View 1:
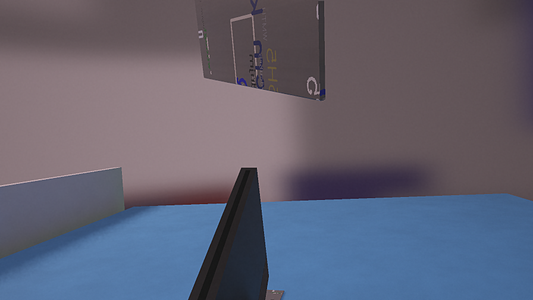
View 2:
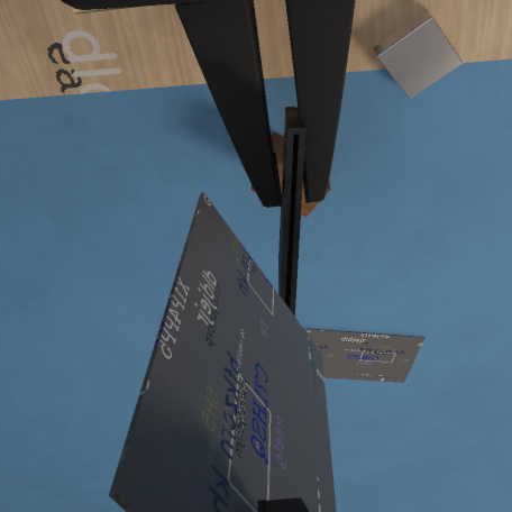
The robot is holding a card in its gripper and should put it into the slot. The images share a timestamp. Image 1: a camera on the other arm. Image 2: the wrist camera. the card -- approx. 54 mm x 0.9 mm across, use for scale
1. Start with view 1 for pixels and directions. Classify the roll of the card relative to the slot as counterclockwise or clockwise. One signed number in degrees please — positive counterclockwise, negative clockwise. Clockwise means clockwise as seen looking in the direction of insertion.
35
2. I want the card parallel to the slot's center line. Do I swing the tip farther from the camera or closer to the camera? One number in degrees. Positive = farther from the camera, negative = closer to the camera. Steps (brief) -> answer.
Tip at (244, 85)
10 mm back along its center line: (239, 33)
If it were straight, that would be at (238, 34)
The difference has a component of 0.8 px farther from the camera
At about 0.62 px/mm, that's 0.8 / 0.62 = 1.3 mm
Its rear end leans asin(1.3 / 10) = 7° that way, so its tip points closer to the camera
So: 7
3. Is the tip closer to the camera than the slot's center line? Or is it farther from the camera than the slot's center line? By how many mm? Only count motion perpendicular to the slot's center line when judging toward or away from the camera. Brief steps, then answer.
View 1: tip at (244, 85), slot at (228, 225)
View 2: tip at (265, 278), slot at (291, 226)
Let g be the gap along the axis, d the offset away from view 1's camera, and s the offset to the right in view 1
s ≈ 7.7 mm
In view 1 it looks 26.8 mm out along the axis: 0.8 g + 0.59 d - 0.03 s = 26.8
In view 2 it looks 12.4 mm out along the axis: 0.31 g + 0.94 d + 0.14 s = 12.4
Solving: g = 32.9 mm, d = 1.2 mm
So: 1.2 mm farther
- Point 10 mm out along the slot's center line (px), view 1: (222, 189)
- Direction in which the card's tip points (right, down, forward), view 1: [0.06, 0.95, 0.30]
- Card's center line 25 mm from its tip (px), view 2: (262, 338)
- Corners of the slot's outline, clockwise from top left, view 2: (293, 137), (299, 137), (289, 308), (284, 308)
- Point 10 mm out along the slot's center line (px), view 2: (292, 237)
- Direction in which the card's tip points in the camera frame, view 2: [-0.05, -0.43, 0.90]
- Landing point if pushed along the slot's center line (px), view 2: (267, 235)
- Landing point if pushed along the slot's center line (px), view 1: (259, 217)
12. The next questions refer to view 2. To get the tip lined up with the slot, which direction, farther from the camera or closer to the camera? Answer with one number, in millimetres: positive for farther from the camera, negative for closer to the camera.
-2.8
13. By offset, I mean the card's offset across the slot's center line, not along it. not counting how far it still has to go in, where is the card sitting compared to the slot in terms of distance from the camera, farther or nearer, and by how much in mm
farther, 2.8 mm
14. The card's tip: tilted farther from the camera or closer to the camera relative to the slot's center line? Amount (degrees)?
7 deg closer
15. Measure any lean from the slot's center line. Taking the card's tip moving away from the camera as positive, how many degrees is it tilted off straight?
-7°
